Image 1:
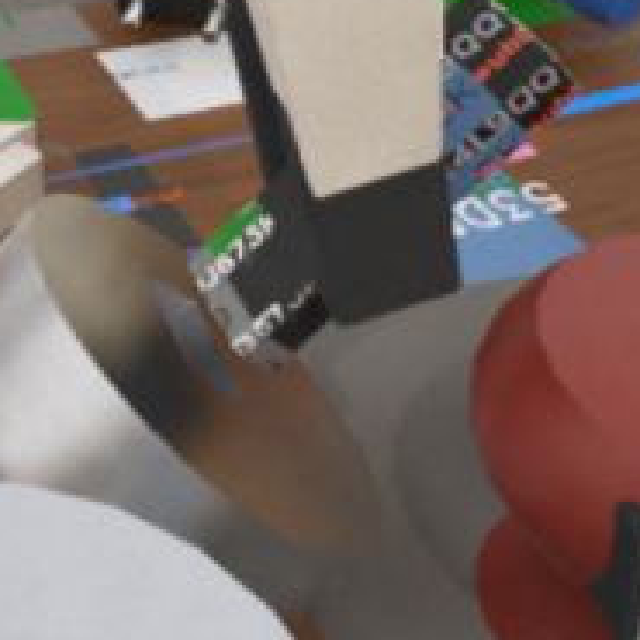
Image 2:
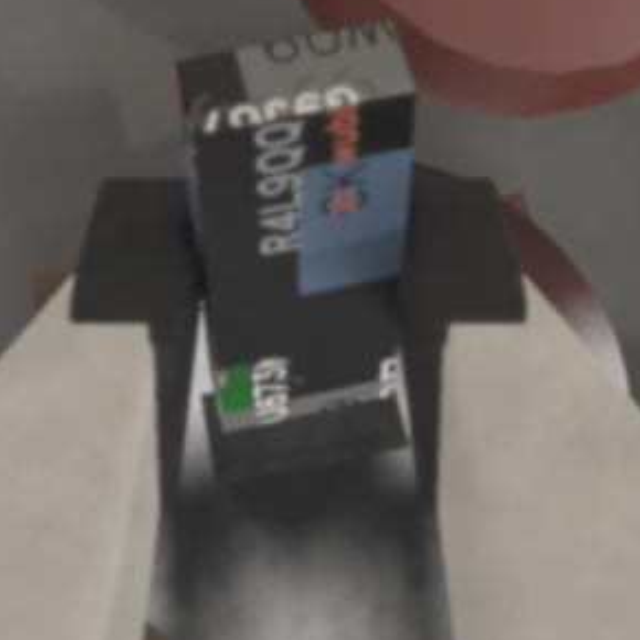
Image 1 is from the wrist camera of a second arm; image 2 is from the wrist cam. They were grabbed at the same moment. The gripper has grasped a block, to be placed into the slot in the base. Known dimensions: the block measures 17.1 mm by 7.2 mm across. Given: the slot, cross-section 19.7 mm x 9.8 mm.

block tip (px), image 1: [227, 317]
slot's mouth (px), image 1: [193, 335]
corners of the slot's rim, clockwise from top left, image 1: [143, 271], [194, 301], [245, 401], [191, 373]
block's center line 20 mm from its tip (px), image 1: [344, 207]
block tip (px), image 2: [300, 382]
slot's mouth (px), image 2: [303, 420]
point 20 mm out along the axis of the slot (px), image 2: [304, 325]
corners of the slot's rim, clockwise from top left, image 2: [199, 394], [387, 360], [410, 447], [215, 483]
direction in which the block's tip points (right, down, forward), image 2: [0.01, 0.64, 0.77]
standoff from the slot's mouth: 4.4 mm
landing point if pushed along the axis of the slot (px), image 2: [300, 402]
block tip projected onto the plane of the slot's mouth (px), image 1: [203, 341]
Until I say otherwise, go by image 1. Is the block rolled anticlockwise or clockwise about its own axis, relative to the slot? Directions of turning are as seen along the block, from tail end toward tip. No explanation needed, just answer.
anticlockwise
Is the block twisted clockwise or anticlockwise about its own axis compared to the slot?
anticlockwise
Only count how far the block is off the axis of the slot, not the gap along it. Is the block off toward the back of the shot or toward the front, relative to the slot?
Toward the back
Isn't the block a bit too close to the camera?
No
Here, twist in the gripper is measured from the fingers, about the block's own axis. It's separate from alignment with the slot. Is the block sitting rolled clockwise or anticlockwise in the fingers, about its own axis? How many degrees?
13° anticlockwise
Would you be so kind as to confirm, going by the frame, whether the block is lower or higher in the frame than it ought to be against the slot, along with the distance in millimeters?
Lower, 1.5 mm
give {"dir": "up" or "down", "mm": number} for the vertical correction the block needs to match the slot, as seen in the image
{"dir": "up", "mm": 1.5}
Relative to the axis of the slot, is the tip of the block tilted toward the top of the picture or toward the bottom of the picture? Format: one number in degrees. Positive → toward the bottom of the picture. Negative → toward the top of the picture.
-1
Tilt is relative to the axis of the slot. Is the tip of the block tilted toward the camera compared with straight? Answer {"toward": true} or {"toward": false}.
{"toward": true}
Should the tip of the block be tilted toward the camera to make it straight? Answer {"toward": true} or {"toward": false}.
{"toward": false}
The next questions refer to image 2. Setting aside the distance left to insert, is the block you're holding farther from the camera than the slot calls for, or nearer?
Farther
